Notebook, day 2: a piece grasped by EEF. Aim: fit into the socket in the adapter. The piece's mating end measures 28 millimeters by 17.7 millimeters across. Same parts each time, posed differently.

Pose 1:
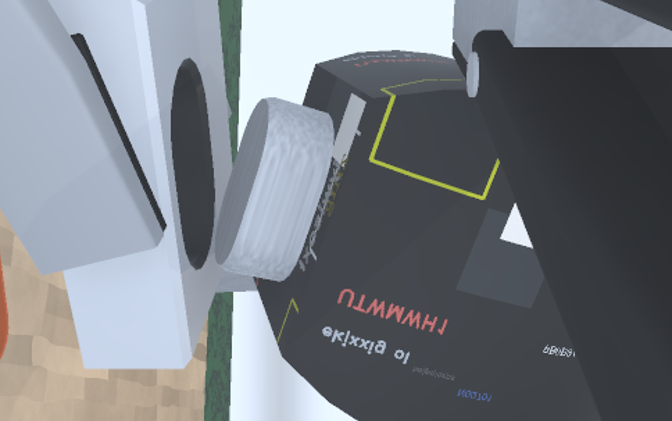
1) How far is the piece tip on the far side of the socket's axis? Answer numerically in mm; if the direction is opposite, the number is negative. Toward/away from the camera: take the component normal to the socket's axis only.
-0.8

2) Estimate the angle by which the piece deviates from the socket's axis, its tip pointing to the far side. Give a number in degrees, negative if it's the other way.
-23

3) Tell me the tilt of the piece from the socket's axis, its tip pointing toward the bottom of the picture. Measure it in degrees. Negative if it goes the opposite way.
-14

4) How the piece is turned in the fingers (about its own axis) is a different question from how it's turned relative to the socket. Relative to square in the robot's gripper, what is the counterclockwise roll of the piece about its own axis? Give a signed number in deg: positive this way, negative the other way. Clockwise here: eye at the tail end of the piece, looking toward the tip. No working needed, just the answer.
-5

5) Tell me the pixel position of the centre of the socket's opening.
[195, 166]

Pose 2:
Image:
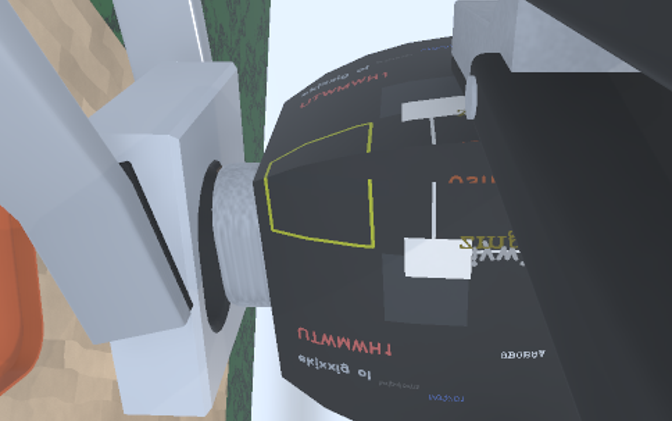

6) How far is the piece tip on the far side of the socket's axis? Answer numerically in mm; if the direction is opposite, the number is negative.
-0.9

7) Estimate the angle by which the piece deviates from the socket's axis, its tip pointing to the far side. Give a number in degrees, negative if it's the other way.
2

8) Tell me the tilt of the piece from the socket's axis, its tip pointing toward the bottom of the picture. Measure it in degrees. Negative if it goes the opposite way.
2

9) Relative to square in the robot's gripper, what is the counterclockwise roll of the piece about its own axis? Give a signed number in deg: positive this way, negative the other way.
5

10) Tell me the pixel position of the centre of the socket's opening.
[217, 247]

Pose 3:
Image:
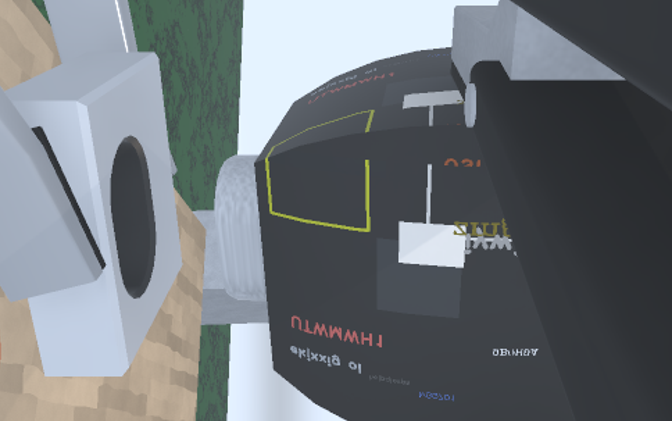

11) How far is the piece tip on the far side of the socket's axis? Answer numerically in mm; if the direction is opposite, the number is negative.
-8.1

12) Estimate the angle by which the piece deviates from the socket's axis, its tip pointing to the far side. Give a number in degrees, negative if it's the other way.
6

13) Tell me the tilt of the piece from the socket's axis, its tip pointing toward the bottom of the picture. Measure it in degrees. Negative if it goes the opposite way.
-2

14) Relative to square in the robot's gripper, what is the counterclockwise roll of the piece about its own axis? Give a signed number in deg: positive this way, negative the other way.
0

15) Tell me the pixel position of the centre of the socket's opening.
[135, 218]

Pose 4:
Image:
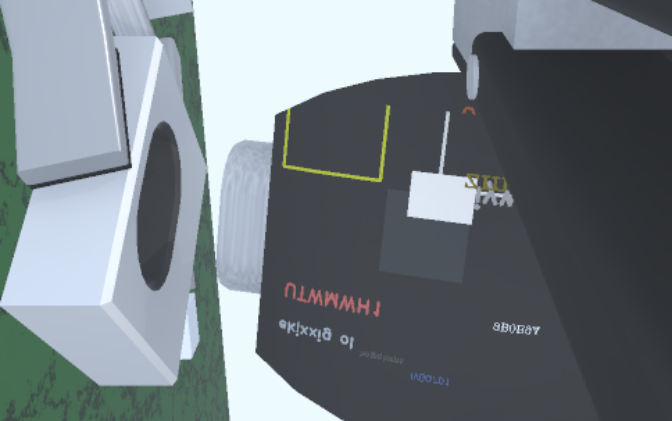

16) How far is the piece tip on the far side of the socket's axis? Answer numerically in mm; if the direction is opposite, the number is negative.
-1.6

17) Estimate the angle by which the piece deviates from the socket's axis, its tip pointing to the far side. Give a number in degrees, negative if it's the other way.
4

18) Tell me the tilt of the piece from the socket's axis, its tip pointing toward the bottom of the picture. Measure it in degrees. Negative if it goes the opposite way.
-7

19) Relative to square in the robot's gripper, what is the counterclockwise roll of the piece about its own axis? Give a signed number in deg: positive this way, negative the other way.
-17

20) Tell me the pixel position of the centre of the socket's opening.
[161, 204]

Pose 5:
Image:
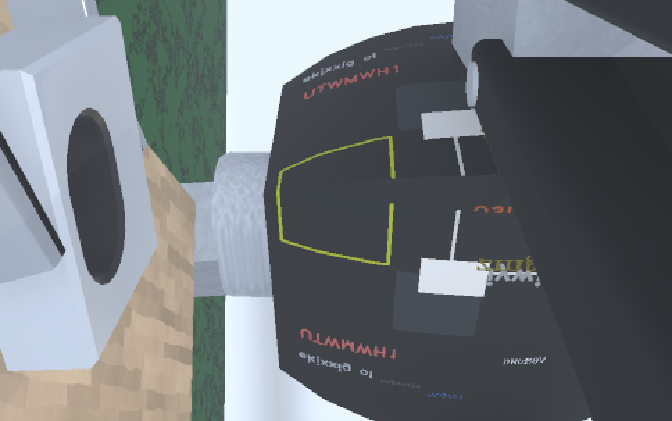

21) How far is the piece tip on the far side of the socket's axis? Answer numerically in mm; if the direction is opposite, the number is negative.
-3.8

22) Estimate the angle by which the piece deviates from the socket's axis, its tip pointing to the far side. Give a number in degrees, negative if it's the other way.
0

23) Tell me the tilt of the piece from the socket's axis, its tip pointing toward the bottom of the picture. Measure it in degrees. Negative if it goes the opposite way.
-2

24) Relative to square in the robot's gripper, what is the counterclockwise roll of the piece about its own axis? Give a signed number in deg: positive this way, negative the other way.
13

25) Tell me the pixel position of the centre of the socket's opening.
[99, 198]

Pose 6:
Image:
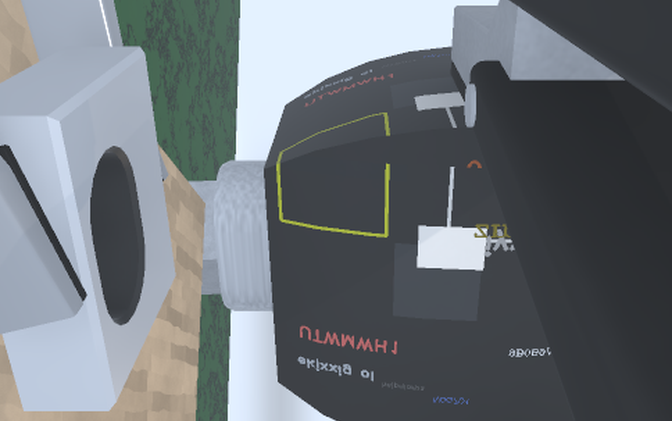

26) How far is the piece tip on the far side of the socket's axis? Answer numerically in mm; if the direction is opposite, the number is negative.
0.0

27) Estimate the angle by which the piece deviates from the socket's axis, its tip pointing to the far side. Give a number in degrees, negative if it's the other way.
0

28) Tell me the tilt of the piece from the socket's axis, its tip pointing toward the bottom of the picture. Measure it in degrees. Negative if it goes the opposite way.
0

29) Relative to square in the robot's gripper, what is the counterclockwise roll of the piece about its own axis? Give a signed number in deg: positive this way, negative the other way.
0

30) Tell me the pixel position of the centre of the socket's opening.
[120, 236]

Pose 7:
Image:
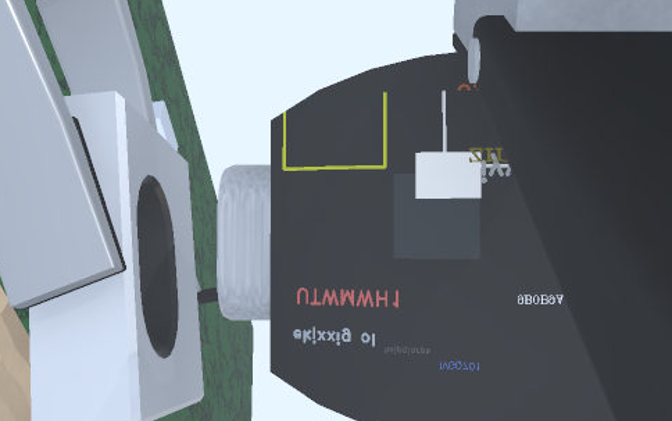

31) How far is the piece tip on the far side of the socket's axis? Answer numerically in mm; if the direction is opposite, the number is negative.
-0.8

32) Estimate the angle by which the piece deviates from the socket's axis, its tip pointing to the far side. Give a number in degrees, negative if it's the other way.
1

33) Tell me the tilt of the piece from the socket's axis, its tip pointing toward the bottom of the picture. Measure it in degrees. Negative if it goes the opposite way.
-7

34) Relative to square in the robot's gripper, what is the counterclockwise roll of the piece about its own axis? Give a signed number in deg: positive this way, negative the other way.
-27

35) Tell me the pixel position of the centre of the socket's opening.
[159, 265]

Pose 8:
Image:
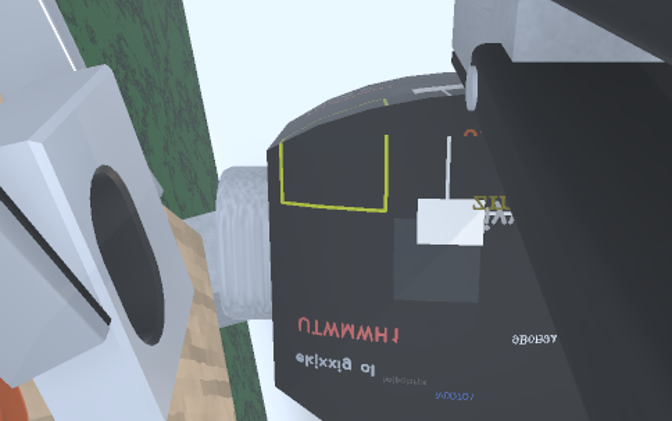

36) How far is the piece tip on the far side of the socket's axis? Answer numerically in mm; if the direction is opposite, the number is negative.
5.0

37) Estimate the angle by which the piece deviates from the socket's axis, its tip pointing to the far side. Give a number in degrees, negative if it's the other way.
1

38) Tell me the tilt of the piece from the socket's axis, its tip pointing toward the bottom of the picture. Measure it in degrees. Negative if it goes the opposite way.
-13

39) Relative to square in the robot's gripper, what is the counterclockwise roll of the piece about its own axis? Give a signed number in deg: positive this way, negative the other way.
-11

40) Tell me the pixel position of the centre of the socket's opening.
[131, 256]
